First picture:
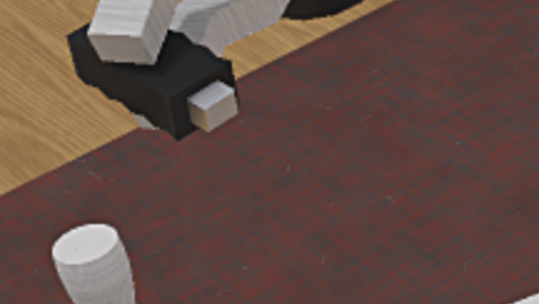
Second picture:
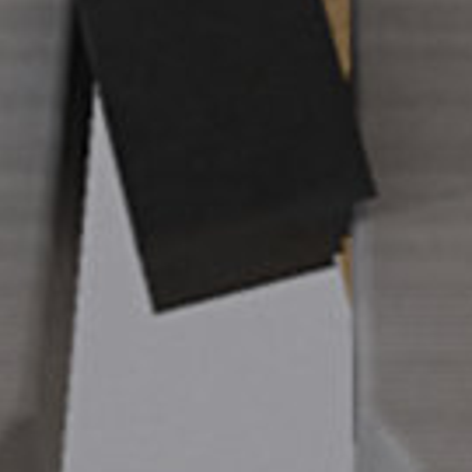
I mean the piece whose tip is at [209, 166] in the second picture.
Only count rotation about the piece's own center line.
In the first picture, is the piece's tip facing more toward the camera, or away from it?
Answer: Toward

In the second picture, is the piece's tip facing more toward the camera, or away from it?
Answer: Away

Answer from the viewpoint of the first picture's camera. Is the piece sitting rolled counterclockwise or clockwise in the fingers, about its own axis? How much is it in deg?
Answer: Clockwise, 15 degrees

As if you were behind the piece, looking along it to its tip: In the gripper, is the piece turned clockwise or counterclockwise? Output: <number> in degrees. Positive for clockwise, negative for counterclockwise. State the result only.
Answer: -15
